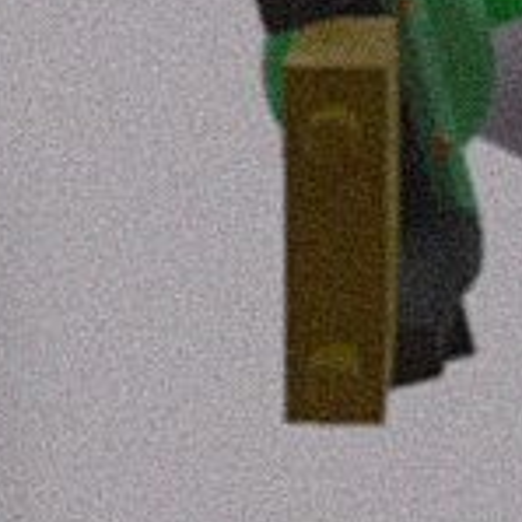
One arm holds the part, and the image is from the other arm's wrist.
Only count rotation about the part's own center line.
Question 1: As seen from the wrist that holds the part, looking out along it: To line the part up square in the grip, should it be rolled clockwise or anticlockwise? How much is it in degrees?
clockwise, 15°

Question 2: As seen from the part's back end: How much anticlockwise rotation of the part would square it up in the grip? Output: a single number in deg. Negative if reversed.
-15

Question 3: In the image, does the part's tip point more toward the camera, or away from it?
toward
